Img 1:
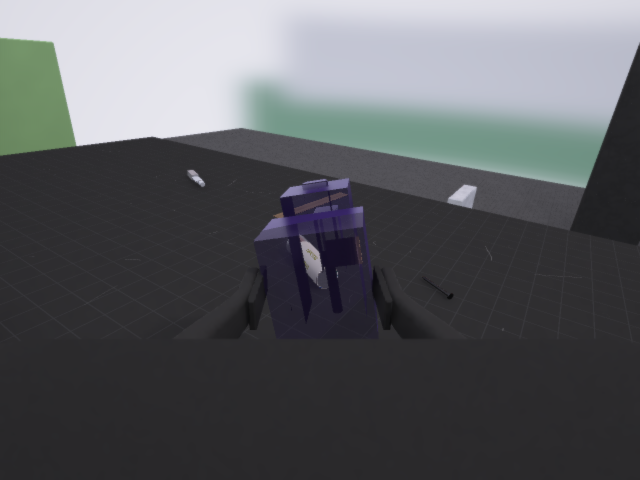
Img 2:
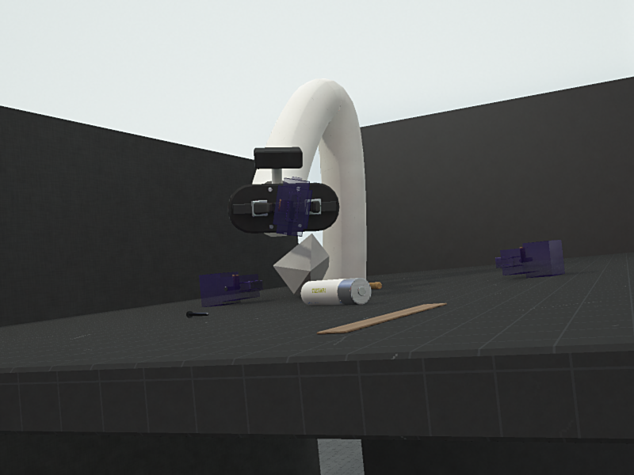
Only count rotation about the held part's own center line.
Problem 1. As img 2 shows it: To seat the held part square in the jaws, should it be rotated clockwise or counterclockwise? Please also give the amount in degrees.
9.8° counterclockwise
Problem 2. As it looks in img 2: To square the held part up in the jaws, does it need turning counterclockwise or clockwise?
Counterclockwise
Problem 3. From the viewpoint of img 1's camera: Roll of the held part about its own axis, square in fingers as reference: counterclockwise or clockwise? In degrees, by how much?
9.8° counterclockwise
